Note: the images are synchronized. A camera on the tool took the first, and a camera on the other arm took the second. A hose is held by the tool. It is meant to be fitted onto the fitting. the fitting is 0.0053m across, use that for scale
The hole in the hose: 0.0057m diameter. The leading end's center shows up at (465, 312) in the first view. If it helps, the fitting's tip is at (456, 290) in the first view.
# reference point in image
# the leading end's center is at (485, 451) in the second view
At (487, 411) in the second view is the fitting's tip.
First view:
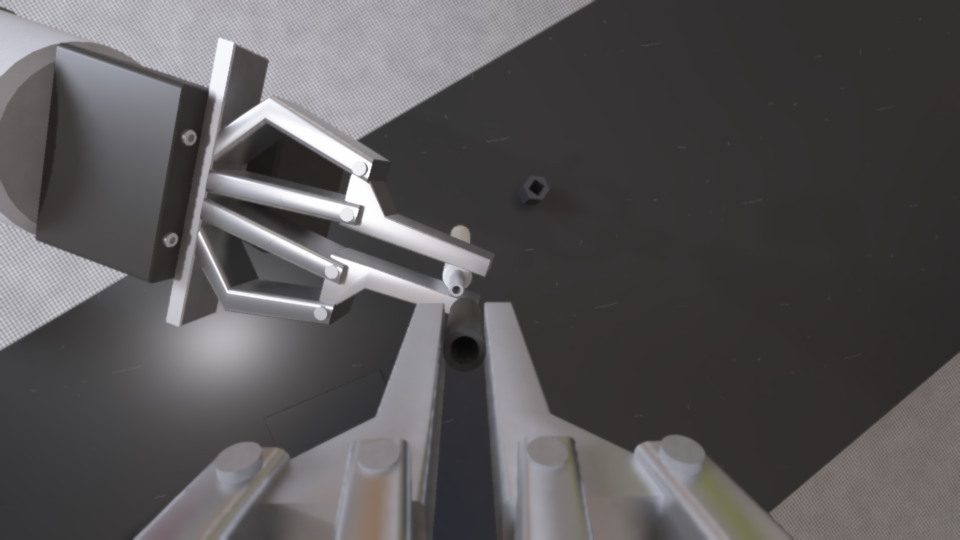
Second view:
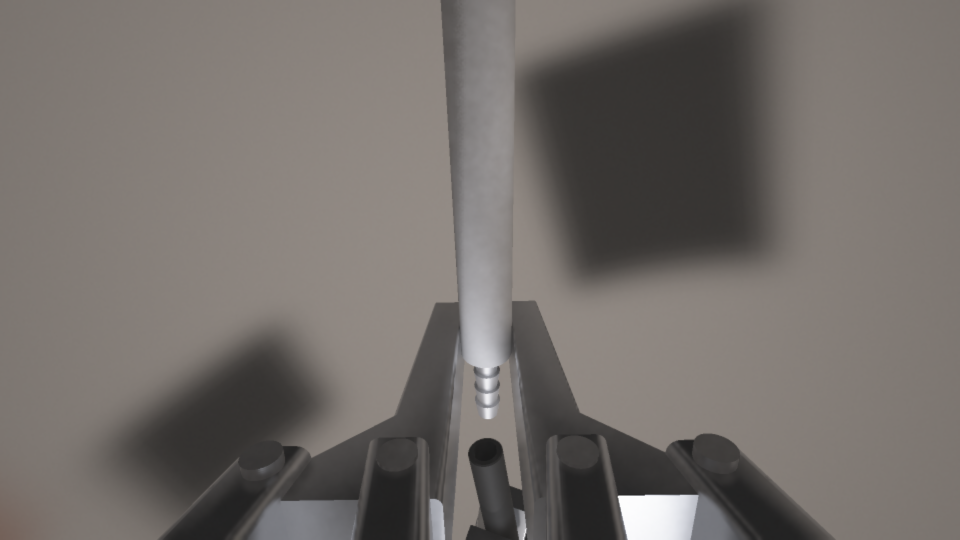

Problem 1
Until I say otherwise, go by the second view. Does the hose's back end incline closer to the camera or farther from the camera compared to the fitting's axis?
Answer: Closer

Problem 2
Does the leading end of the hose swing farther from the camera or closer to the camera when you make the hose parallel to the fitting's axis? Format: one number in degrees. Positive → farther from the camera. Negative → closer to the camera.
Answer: -2

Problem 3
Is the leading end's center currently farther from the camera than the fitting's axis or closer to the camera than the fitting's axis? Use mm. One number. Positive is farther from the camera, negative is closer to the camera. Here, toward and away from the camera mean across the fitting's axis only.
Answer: +3

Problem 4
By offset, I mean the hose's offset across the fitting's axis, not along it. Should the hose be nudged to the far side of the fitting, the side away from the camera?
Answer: No

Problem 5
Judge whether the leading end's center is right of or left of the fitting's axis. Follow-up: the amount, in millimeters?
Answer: Left, 1 mm

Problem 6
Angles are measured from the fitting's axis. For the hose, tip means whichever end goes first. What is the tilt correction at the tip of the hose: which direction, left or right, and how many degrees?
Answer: Right, 7°
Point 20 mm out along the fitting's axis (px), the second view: (489, 472)
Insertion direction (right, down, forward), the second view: [-0.03, -0.87, -0.50]
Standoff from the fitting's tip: 16 mm
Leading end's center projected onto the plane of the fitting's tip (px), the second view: (483, 401)
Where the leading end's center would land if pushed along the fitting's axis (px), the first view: (465, 295)
